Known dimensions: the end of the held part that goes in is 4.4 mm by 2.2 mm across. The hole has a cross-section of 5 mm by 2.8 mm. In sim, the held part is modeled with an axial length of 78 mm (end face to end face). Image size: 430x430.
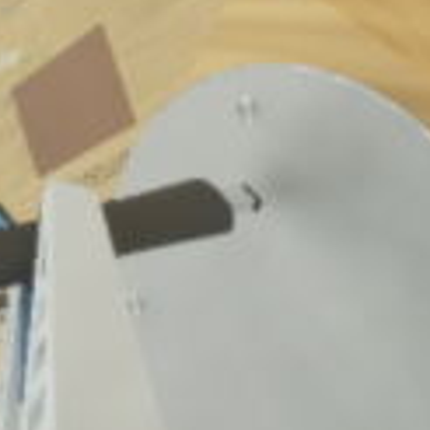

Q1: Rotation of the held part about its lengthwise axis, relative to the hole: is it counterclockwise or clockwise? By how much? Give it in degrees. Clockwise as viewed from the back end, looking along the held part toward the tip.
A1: Unclear from this view: somewhere between 12° clockwise and 29° counterclockwise. A closer look or another angle would help.

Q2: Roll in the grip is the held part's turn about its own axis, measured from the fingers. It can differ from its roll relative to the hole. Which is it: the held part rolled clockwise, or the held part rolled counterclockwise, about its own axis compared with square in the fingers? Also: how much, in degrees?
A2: Hard to tell from this view: somewhere between 24° clockwise and 17° counterclockwise. A closer look or another angle would help.

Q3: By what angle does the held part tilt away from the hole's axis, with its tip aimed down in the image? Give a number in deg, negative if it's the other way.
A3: 0
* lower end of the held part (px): (244, 196)
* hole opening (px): (250, 197)
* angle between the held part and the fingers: 55°
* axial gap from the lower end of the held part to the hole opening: 3 mm
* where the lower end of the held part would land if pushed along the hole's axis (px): (256, 194)
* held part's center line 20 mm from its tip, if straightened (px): (161, 217)
